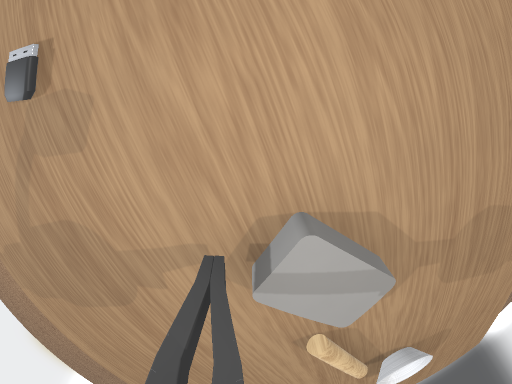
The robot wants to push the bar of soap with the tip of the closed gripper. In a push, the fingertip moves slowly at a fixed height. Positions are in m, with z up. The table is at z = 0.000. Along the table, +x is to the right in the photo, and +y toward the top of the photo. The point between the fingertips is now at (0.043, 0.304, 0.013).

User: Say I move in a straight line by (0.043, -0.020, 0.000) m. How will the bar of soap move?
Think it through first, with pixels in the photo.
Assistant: The push goes from (215, 264) to (285, 286).
In the photo, it goes mostly right.
The center of mass is at (326, 278).
The push's line passes below the center of mass.
Pushing right, below the center of mass, turns it counterclockwise.
Answer: It slides, and turns counterclockwise by about 15° (seen from above).
